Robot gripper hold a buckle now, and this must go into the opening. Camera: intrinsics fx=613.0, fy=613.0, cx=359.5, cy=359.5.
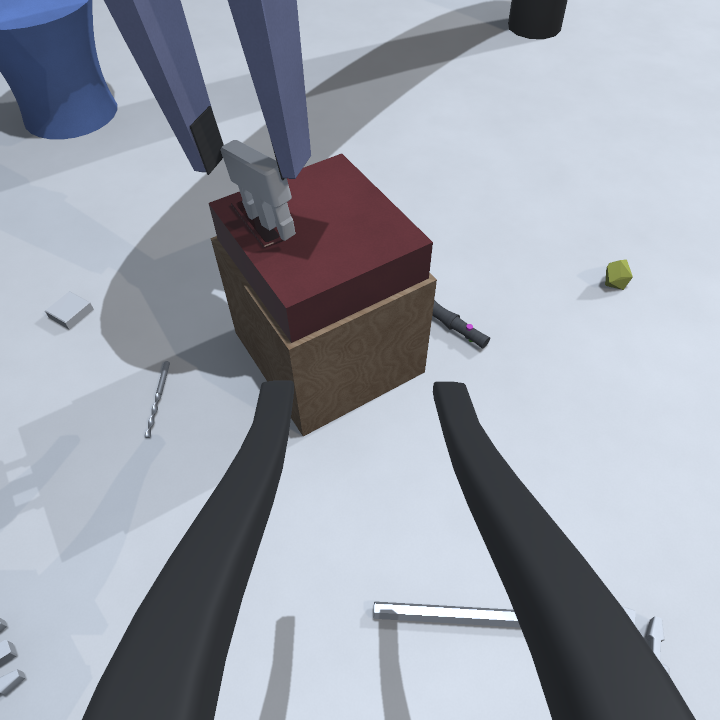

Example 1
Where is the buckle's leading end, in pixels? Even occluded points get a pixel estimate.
(271, 225)

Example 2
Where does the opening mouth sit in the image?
(257, 219)

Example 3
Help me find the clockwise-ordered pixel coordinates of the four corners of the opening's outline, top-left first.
(234, 203), (249, 198), (280, 237), (265, 243)

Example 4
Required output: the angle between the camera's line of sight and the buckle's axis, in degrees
56°

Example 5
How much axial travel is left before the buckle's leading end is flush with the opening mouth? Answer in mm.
2 mm

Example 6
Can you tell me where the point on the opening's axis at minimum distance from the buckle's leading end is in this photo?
(256, 215)

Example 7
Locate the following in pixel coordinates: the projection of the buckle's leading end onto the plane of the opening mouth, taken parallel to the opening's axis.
(272, 229)

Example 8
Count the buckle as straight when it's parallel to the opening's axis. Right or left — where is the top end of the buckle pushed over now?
It is pushed over to the left.

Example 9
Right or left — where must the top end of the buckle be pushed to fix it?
It must be pushed to the right.

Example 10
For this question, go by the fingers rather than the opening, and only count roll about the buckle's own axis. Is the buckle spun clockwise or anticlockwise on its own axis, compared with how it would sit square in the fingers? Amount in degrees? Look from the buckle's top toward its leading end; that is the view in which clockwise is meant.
clockwise, 29°

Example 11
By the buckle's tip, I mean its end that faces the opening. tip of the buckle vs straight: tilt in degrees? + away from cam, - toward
-6°

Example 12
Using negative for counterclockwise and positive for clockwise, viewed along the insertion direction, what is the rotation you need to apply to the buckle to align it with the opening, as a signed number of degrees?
+10°

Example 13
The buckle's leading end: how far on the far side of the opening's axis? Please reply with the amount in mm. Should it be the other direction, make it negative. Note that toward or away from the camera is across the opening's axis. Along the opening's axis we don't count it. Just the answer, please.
-8
